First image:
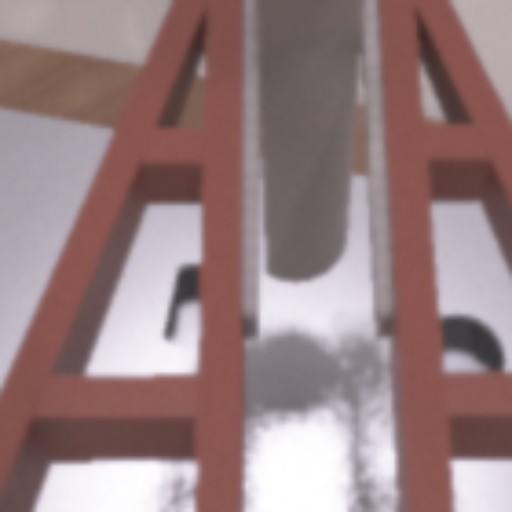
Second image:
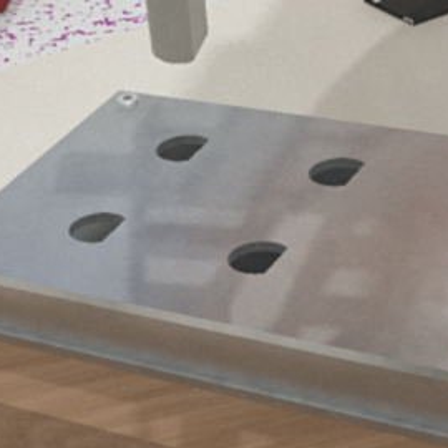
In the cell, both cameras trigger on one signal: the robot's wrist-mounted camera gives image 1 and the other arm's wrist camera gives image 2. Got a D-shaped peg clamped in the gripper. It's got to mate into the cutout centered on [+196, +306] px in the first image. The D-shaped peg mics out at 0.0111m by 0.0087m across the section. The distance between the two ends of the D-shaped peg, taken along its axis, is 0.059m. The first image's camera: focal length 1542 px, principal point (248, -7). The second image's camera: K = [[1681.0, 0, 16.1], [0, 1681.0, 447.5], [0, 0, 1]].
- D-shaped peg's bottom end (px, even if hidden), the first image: (295, 236)
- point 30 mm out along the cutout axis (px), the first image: (185, 227)
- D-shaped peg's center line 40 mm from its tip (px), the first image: (296, 33)
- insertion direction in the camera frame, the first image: [0.01, 0.47, 0.88]
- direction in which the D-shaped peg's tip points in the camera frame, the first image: [0.02, 0.56, 0.83]
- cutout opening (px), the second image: (259, 257)
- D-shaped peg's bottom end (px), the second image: (184, 49)
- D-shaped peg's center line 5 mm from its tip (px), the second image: (181, 23)
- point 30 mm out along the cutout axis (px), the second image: (248, 105)
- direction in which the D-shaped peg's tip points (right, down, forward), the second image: [0.17, 0.73, 0.66]
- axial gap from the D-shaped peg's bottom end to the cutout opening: 38.1 mm
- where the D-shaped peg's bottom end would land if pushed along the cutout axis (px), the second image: (201, 242)
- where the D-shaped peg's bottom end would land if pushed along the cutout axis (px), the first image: (289, 335)

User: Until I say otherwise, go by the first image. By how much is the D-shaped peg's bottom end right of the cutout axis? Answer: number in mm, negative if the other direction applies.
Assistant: 11.8

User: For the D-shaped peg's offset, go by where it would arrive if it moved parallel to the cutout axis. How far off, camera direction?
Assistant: 4.4 mm too close to the camera.

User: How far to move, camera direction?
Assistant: 4.4 mm away from the camera.

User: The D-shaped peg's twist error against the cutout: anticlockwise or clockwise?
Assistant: The twist error is anticlockwise.

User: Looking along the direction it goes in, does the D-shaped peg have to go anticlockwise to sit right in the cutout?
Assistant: No

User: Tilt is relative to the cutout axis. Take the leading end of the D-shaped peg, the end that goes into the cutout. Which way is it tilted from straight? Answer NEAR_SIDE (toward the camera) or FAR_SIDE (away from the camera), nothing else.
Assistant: NEAR_SIDE

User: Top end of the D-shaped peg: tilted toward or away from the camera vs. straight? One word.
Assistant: away
